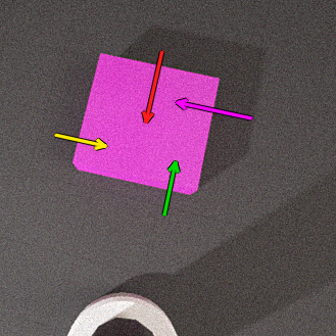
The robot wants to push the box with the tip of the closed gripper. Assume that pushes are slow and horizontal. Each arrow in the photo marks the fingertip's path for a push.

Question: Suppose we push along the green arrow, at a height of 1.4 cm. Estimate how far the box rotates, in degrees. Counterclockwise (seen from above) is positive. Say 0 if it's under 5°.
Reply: 17
